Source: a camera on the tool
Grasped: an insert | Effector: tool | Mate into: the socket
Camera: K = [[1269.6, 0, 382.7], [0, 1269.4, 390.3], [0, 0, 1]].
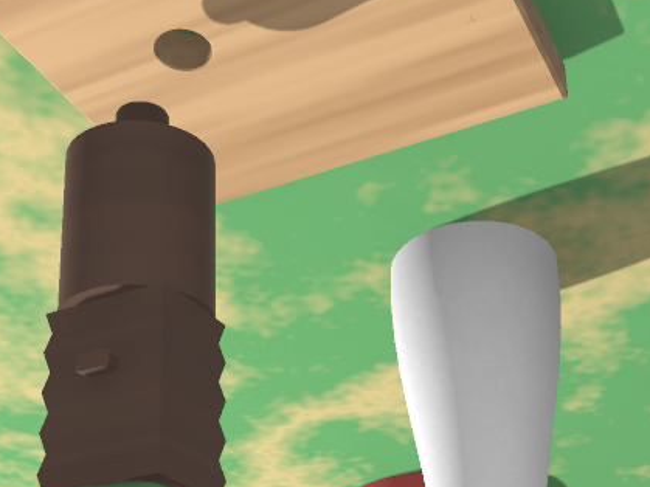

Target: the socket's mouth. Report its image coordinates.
[183, 50]

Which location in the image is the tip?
[142, 116]

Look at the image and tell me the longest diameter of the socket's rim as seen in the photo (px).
58 px

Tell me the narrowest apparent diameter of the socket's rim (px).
39 px

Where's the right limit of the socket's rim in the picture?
[212, 54]

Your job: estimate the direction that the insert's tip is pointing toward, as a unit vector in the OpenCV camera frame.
[-0.05, -0.92, 0.38]

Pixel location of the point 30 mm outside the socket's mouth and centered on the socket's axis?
[161, 342]

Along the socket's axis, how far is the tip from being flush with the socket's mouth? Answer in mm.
7.0 mm

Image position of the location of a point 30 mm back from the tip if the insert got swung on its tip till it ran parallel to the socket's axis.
[113, 427]

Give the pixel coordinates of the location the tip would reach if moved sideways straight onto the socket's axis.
[178, 112]

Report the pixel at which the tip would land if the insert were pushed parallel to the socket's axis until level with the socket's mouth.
[148, 54]

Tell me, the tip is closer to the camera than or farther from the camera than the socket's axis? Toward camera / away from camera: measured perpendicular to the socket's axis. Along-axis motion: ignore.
Farther

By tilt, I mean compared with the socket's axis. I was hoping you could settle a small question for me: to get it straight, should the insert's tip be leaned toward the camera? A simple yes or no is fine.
No

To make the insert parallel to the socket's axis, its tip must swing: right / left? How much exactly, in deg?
Right, 3°

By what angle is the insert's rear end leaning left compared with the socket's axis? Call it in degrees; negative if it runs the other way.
-3
